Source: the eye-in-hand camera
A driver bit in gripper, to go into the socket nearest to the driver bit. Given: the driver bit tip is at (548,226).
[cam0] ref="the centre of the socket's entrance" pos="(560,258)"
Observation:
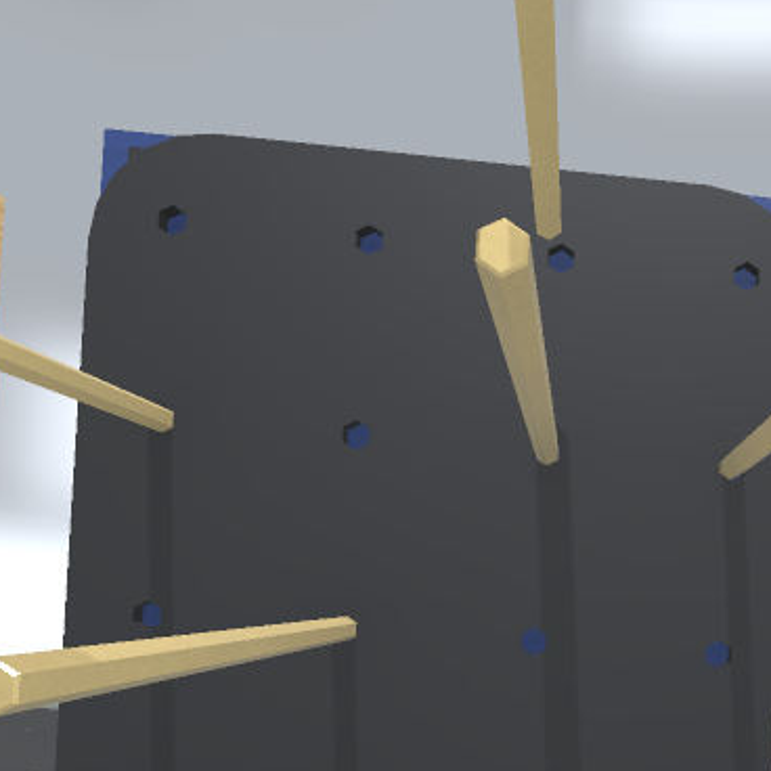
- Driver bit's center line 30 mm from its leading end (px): (538,63)
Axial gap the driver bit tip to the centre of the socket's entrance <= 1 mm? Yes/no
No
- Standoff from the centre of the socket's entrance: 15.3 mm
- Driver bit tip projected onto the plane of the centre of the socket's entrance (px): (552,274)
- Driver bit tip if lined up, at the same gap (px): (558,208)
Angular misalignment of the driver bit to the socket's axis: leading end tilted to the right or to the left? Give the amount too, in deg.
0 deg
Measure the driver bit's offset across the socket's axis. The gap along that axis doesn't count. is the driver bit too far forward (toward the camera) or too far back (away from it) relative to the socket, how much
too far forward, 2.3 mm
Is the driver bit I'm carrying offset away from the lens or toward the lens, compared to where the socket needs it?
It's offset toward the lens.
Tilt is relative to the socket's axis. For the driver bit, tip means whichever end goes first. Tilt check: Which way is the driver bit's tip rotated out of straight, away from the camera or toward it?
The tip is rotated 3° toward the camera.
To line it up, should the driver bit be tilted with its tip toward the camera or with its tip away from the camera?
Tilt it 3° with its tip away from the camera.
